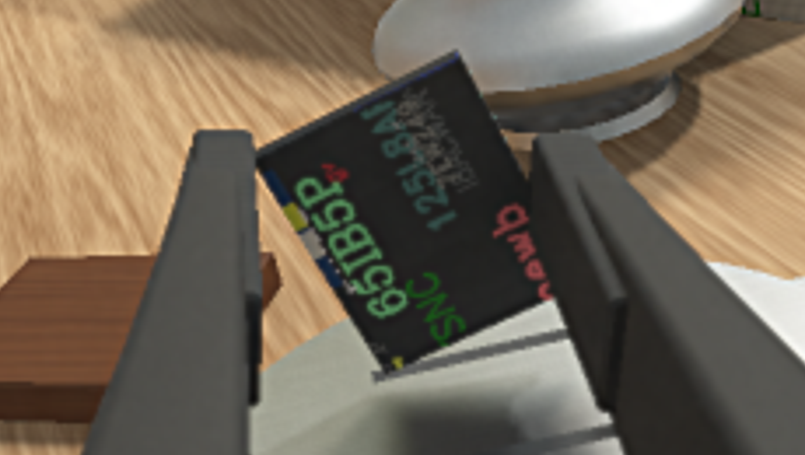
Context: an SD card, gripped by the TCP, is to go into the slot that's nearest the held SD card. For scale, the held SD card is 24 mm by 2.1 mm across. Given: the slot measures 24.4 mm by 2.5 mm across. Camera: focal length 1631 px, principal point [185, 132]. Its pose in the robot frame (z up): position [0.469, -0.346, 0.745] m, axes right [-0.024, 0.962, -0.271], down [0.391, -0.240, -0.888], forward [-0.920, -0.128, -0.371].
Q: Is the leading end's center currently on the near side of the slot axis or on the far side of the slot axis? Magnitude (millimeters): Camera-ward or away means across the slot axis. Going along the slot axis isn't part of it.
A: near side, 3 mm

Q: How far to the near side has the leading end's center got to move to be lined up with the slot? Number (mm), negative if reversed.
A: -3

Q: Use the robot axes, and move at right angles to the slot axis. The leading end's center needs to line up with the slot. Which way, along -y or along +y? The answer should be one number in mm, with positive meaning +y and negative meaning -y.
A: -1

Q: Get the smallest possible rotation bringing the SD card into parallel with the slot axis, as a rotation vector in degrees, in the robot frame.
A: [-14, -6, 0]

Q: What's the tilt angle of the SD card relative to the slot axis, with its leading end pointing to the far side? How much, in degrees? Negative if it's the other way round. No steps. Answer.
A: 6.4

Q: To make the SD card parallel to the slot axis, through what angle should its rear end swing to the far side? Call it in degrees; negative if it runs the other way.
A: 6.4

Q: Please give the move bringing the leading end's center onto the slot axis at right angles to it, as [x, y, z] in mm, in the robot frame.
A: [-3.3, -1.2, 0.0]

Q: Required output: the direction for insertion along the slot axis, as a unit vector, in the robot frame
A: [0.00, 0.00, -1.00]

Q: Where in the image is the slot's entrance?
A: [476, 353]

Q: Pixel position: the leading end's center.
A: [481, 326]

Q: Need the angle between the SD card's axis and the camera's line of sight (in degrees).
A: 53.9°

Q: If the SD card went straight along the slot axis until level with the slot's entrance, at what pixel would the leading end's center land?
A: [491, 366]

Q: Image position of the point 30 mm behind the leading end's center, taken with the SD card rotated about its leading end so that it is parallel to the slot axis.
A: [423, 83]
